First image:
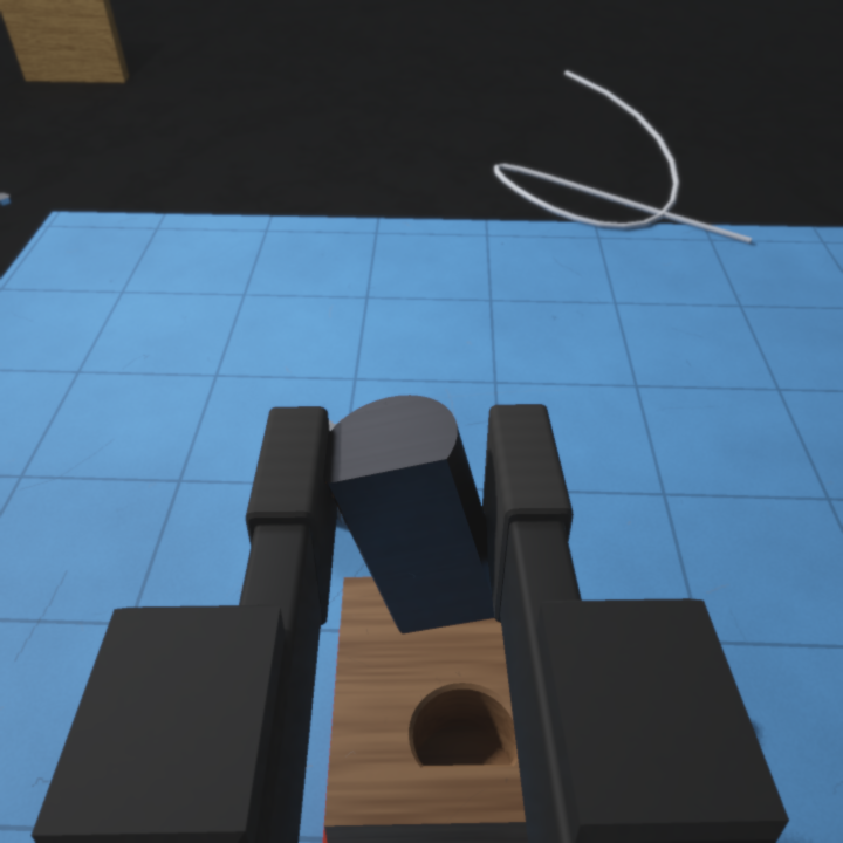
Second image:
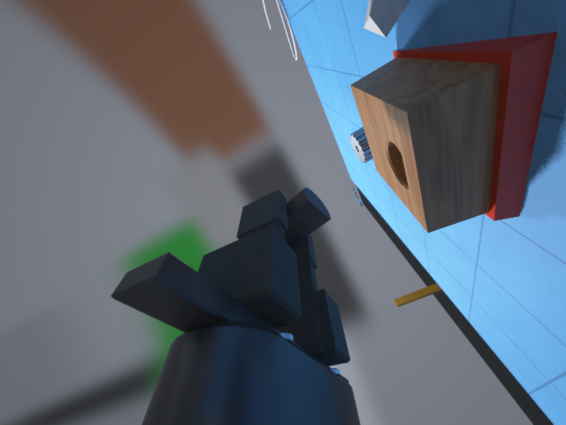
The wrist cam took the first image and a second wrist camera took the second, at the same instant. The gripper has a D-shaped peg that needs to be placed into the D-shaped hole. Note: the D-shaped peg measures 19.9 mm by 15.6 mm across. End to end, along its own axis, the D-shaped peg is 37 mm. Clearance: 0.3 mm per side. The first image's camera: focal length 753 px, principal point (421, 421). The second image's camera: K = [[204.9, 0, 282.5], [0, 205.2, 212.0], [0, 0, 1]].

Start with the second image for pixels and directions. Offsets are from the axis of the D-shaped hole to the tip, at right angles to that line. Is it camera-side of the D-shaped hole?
No.

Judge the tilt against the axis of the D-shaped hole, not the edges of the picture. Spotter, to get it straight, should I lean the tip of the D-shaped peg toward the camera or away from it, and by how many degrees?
Away from the camera, 7°

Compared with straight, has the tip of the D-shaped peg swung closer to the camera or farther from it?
closer

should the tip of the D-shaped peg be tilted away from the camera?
yes

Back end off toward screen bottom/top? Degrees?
Toward screen bottom, 13°

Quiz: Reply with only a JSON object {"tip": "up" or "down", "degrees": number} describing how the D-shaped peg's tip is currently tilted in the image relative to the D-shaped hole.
{"tip": "up", "degrees": 13}

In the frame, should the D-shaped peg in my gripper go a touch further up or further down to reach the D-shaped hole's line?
up

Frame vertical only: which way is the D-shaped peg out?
Toward the bottom

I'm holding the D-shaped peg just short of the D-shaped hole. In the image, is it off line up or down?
down
